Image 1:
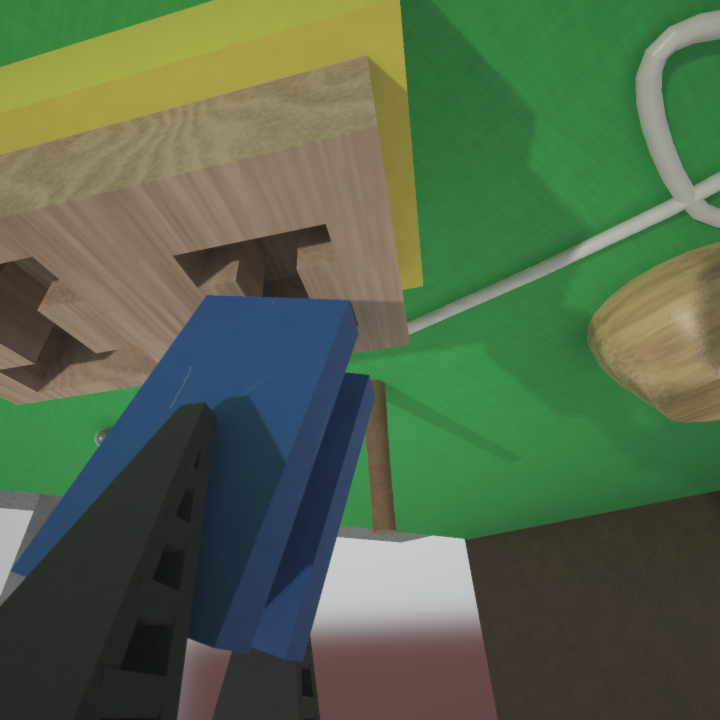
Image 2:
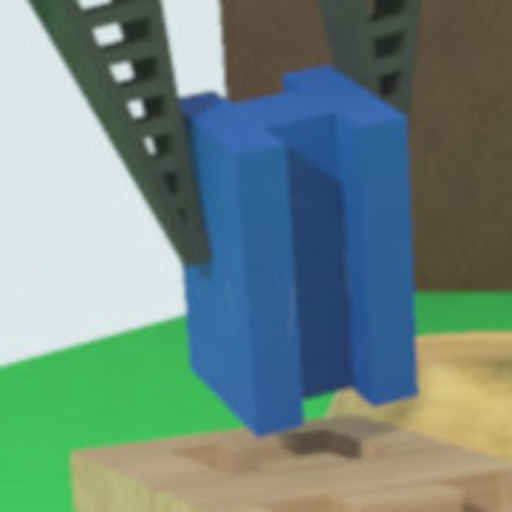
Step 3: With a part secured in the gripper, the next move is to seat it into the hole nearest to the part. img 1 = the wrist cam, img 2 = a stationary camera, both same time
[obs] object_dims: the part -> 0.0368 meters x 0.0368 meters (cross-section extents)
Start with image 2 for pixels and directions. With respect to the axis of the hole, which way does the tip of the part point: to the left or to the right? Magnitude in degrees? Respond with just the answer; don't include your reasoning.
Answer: 0°
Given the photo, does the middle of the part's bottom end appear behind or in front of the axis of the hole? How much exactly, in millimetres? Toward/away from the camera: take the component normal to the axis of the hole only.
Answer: behind, 6.4 mm
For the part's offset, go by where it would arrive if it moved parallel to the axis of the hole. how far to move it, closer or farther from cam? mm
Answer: closer, 6.4 mm
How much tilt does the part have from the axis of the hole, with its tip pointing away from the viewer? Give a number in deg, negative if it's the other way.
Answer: 18
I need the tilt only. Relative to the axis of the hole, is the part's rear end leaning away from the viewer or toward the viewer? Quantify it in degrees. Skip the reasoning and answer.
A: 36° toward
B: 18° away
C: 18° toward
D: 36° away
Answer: C
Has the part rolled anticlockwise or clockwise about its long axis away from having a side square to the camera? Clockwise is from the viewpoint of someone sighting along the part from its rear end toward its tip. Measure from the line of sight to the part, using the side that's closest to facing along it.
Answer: anticlockwise
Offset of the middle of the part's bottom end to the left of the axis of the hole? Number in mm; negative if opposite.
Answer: -5.6
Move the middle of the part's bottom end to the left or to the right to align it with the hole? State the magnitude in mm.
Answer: left, 5.6 mm
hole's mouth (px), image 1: [276, 295]
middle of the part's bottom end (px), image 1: [297, 350]
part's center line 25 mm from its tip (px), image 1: [259, 433]
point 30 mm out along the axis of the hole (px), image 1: [267, 393]
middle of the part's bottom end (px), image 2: [302, 382]
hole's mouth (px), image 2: [280, 451]
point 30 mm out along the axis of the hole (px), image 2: [271, 310]
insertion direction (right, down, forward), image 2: [0.06, 0.98, 0.19]
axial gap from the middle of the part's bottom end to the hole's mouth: 13.4 mm
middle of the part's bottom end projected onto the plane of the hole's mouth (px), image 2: [306, 444]
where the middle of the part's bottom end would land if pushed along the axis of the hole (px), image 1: [299, 311]
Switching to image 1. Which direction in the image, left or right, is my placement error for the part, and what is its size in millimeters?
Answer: Right, 6.4 mm
